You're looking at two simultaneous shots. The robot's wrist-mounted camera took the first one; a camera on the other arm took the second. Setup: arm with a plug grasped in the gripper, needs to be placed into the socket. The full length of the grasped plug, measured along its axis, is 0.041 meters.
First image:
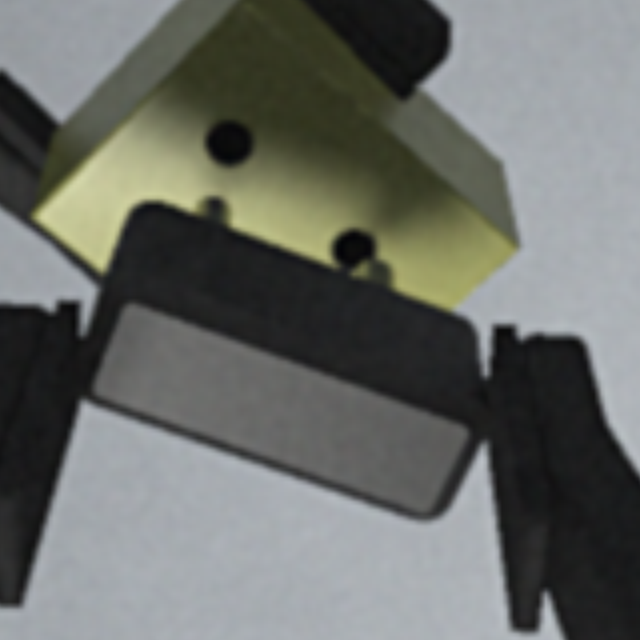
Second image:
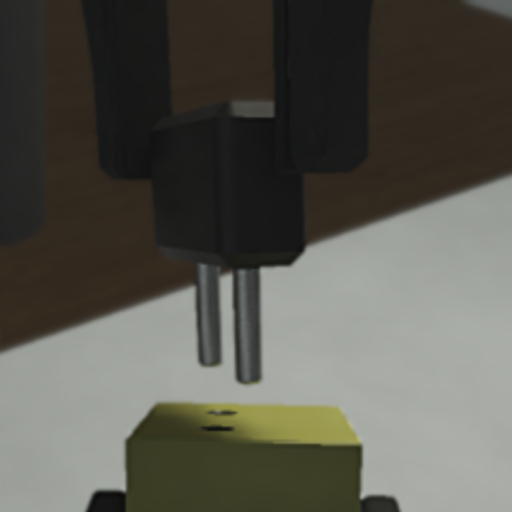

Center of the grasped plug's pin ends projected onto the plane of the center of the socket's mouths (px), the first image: (295, 214)

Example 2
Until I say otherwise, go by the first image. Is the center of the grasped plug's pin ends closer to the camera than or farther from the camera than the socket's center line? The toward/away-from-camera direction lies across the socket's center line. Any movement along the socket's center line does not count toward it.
Farther
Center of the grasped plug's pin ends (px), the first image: (295, 244)
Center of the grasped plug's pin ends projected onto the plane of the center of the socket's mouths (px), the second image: (228, 419)
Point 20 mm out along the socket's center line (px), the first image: (292, 280)
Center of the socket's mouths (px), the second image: (220, 420)
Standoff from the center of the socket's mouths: 8 mm
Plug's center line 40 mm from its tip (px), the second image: (220, 115)
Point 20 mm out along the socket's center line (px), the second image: (221, 297)

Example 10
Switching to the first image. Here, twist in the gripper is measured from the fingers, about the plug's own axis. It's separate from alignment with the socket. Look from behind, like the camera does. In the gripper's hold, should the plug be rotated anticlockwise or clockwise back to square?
It should be rotated anticlockwise by 19 degrees.

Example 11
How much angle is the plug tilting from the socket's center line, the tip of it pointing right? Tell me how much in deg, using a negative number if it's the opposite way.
+1
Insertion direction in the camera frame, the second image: [-0.03, 0.97, 0.23]
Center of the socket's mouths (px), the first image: (292, 198)

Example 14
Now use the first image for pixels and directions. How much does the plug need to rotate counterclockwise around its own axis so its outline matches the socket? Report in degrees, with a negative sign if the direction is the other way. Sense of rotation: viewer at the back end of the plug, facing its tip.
-21

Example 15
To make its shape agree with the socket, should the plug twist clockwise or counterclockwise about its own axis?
Clockwise

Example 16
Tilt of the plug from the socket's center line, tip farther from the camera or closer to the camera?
Farther

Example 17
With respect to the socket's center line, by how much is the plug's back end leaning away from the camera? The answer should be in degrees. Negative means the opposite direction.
-5
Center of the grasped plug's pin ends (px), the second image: (228, 373)

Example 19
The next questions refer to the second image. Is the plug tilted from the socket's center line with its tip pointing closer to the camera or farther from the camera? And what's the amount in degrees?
Farther, 4°

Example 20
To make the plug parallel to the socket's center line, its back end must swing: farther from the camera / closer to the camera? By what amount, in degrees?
Farther, 4°
